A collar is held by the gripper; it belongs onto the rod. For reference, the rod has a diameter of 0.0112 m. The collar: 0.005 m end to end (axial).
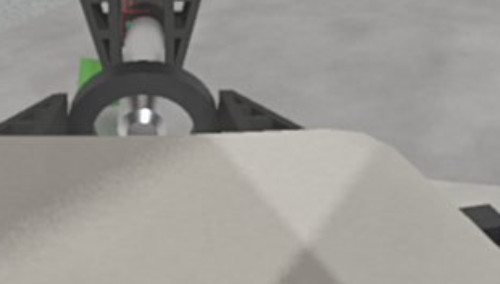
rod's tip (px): (142, 134)
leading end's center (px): (143, 121)
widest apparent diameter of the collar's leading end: 149 px
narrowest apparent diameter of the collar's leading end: 115 px
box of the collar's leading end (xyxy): [69, 59, 217, 174]
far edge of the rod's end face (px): (141, 146)
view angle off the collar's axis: 39.3°
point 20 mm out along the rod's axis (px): (140, 194)
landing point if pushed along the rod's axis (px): (143, 112)
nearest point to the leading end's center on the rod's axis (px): (141, 143)
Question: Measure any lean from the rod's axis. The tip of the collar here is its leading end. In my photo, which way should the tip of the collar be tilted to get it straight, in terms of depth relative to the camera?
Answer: Away from the camera
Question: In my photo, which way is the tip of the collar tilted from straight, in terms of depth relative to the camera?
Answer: Toward the camera
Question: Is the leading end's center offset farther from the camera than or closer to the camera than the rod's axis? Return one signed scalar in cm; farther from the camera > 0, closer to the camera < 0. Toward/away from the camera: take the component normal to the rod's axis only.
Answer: -0.62
